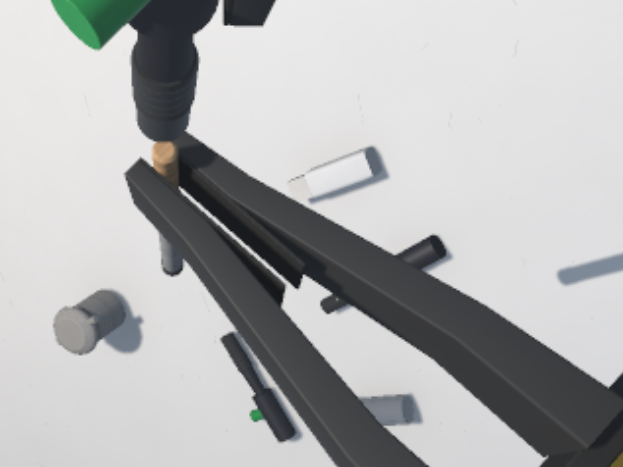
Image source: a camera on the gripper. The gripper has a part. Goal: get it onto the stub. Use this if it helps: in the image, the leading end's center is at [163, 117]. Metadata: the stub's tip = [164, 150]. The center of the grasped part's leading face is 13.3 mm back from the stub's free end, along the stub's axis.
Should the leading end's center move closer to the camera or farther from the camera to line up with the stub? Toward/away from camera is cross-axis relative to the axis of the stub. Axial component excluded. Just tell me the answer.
Closer
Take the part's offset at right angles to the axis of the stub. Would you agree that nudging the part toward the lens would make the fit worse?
No
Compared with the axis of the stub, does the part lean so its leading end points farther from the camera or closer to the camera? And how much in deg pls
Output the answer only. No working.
2 degrees farther
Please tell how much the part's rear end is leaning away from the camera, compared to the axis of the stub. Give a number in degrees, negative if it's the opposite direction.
-2
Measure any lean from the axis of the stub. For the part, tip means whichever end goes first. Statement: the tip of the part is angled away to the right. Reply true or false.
false
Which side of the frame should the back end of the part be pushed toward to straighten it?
Left
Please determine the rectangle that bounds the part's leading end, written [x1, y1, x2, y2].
[136, 92, 189, 142]
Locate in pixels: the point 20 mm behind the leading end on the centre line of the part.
[164, 70]
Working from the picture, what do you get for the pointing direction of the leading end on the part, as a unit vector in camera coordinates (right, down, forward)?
[-0.04, 0.10, 0.99]
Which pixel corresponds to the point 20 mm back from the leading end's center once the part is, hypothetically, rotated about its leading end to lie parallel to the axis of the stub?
[159, 66]
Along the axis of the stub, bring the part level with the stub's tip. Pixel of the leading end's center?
[164, 144]
